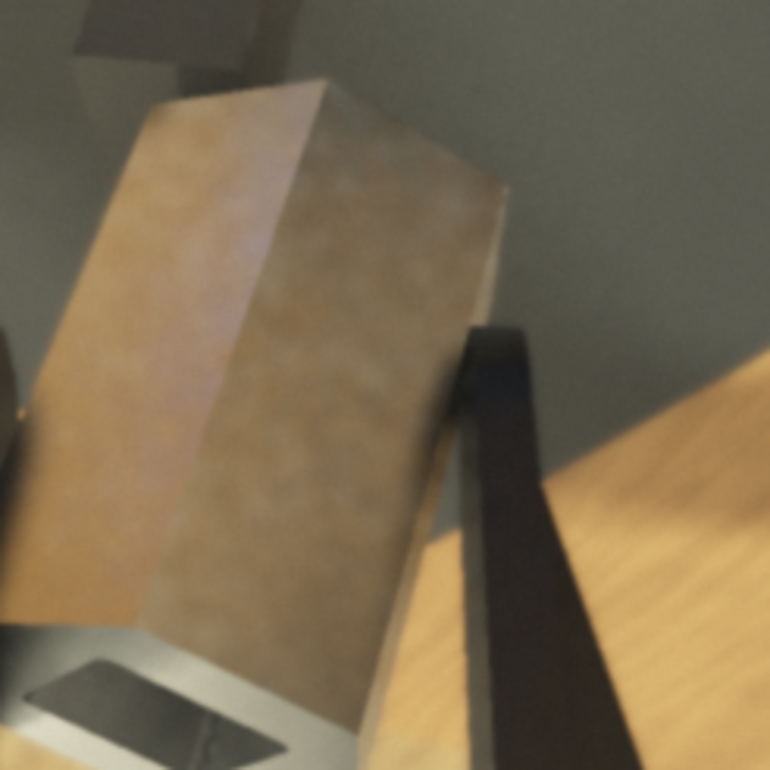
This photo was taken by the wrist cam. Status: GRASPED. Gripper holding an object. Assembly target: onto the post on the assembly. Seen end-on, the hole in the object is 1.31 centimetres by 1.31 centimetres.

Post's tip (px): (169, 115)
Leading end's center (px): (327, 201)
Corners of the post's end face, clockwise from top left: (68, 54), (244, 70), (266, 173), (101, 157)
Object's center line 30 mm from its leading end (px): (199, 584)
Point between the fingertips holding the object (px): (236, 353)
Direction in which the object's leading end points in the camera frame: [0.26, -0.76, 0.59]
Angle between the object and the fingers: 15°
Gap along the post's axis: 3.6 mm
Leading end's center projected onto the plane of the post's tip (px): (336, 160)
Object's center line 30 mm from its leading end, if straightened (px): (244, 600)
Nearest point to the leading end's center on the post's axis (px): (158, 156)

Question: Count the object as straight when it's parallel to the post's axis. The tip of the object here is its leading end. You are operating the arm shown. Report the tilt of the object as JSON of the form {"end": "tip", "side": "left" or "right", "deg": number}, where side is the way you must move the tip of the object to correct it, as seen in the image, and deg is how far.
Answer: {"end": "tip", "side": "left", "deg": 6}

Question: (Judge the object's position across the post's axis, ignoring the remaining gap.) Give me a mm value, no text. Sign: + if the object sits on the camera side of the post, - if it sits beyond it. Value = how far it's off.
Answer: -0.6

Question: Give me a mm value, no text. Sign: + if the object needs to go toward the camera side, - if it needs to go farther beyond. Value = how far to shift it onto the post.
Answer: 0.6

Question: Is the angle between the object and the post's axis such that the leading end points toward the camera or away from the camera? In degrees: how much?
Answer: Away, 1°

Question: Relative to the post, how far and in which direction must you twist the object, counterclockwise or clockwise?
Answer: Twist it 35° counterclockwise.

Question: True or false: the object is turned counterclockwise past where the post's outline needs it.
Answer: False
